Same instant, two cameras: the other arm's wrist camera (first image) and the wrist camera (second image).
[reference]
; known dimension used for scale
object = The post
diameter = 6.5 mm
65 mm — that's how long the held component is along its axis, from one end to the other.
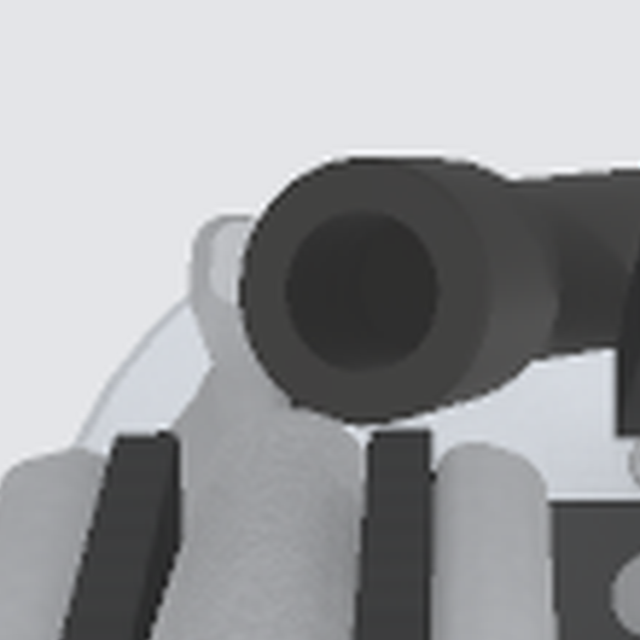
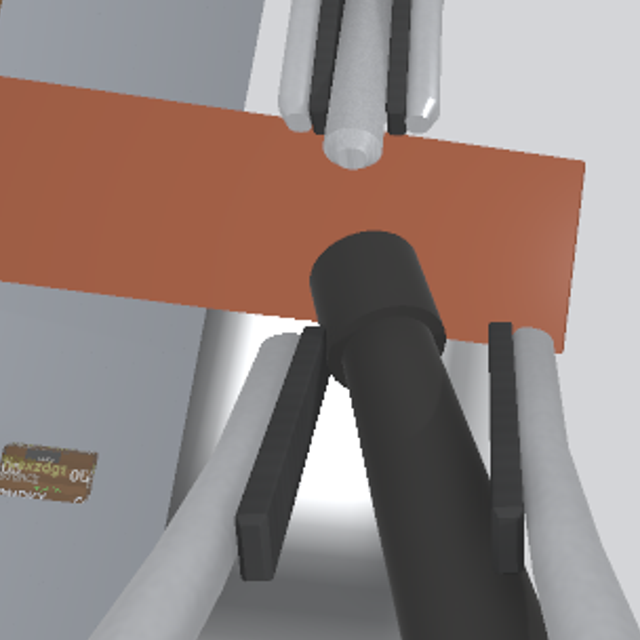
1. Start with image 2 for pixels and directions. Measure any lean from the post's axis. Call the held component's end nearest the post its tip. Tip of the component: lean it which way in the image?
Right
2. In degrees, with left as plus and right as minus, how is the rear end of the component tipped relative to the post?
-15°
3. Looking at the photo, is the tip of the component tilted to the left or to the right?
To the left.
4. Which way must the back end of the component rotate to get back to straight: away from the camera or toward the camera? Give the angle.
Away from the camera, 14°
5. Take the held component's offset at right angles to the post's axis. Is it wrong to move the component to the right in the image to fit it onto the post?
Yes
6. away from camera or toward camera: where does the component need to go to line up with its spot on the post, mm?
toward camera, 4 mm
